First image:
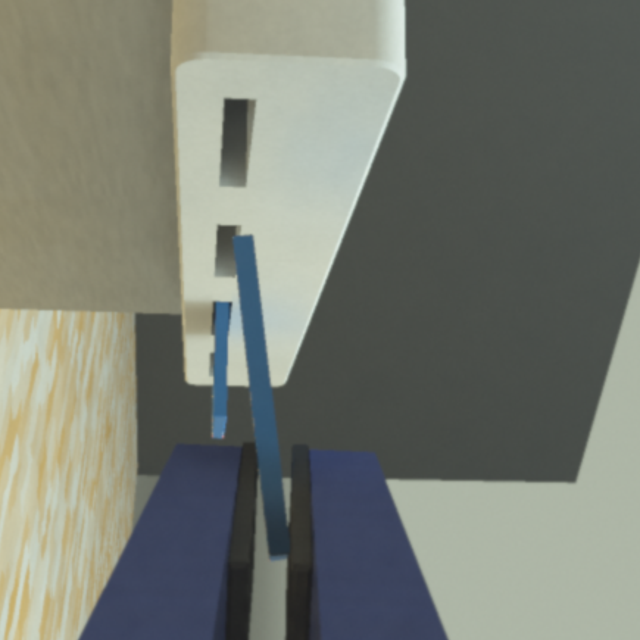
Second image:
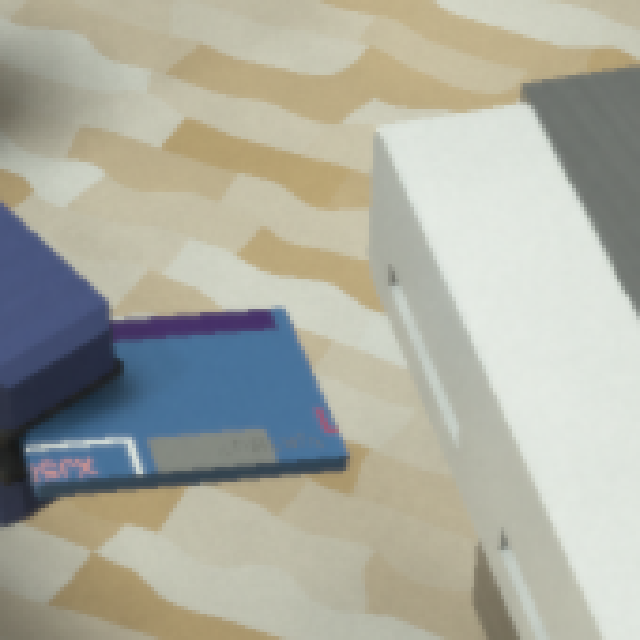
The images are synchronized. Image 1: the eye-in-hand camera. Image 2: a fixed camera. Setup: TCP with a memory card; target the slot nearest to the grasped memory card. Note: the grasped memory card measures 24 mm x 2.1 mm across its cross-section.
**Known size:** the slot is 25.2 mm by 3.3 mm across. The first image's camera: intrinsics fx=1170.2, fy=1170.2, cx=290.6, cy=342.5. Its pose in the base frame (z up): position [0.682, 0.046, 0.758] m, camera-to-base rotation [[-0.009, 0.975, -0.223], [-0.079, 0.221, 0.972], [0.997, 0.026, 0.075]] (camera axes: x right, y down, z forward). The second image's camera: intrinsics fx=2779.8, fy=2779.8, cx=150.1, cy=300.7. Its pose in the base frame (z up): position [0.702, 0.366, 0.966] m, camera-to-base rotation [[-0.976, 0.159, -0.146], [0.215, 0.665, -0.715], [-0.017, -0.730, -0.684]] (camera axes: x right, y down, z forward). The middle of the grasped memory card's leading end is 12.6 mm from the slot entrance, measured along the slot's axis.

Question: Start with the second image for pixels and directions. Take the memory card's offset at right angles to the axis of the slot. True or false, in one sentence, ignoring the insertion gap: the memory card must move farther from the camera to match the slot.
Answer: True, it must move farther from the camera.
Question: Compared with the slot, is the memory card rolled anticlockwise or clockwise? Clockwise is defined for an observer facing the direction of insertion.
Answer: Anticlockwise
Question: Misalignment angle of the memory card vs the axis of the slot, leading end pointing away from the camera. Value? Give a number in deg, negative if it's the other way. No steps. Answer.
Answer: 6
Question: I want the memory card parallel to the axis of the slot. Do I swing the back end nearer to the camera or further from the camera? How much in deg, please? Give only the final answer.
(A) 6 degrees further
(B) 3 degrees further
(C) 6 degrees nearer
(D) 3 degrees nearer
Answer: A
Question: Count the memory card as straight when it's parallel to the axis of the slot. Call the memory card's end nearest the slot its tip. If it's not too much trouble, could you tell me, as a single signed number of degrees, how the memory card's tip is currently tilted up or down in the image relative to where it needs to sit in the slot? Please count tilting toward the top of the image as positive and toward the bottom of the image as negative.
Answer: -5°
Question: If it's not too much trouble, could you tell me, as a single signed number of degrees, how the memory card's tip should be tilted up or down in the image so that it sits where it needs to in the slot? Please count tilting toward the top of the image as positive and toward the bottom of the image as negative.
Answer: +5°
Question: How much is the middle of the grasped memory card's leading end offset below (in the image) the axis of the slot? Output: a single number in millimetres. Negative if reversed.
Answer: 1.6
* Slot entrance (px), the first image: x=236, y=147
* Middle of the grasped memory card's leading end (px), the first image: x=245, y=266
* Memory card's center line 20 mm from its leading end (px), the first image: x=265, y=445
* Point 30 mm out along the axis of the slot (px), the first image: x=230, y=416
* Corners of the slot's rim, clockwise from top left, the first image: x=223, y=97, x=256, y=99, x=246, y=187, x=219, y=186
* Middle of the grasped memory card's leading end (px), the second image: x=315, y=386
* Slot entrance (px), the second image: x=422, y=353
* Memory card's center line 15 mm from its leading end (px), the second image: x=175, y=398
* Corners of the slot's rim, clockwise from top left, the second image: x=390, y=263, x=458, y=425, x=456, y=448, x=389, y=285
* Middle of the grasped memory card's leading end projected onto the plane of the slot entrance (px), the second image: x=432, y=366
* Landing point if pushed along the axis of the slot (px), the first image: x=247, y=159
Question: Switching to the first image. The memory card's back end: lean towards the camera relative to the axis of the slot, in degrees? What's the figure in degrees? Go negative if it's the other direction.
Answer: -1
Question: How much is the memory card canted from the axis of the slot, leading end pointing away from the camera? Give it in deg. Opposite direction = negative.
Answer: -1
